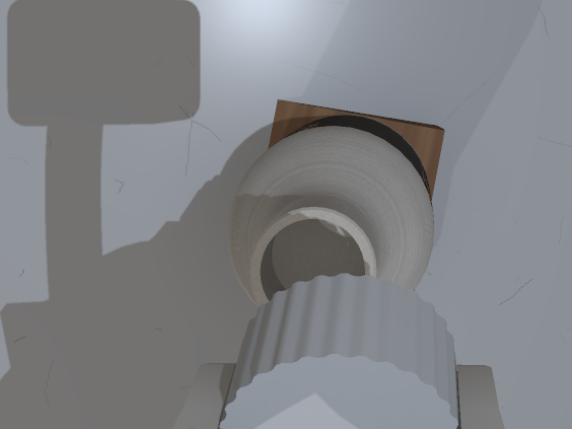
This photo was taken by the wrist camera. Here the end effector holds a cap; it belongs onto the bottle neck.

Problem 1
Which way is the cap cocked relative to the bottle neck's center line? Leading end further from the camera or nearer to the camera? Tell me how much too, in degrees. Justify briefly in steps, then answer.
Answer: Leading end at (349,355)
10 mm back along its center line: (344,404)
If it were straight, that would be at (344,380)
The difference has a component of 25.8 px further from the camera
At about 6.16 px/mm, that's 25.8 / 6.16 = 4.2 mm
Its back end leans asin(4.2 / 10) = 25° that way, so its leading end points nearer to the camera
=> nearer, 25 deg
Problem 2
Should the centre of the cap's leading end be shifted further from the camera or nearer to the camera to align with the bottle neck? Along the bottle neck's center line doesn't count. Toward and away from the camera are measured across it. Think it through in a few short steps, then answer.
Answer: Leading end at (349,355), bottle neck at (312,271)
Gap along the axis ≈ 52.5 mm
Pushed straight on, it lands at (366,270)
Its miss has a component of 17.5 px nearer to the camera
Scale that way ≈ 4.07 px/mm
Offset = 17.5 / 4.07 = 4.3 mm
=> further
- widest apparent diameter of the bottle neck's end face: 124 px
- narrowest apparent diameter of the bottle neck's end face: 121 px
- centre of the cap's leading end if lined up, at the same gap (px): (273,357)
